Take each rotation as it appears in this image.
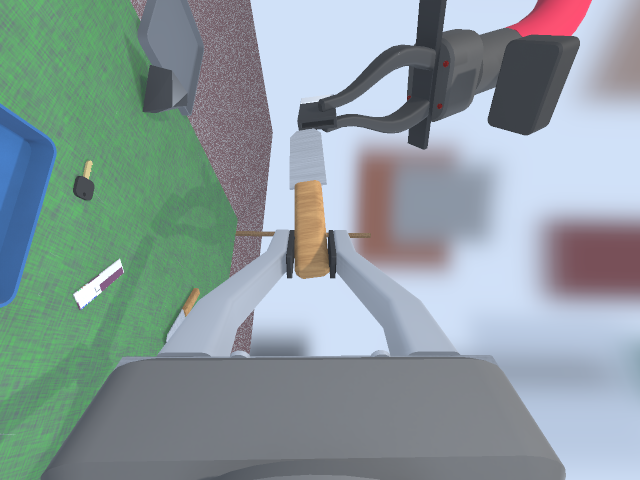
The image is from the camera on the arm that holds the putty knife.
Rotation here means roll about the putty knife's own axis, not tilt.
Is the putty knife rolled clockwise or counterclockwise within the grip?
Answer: Counterclockwise
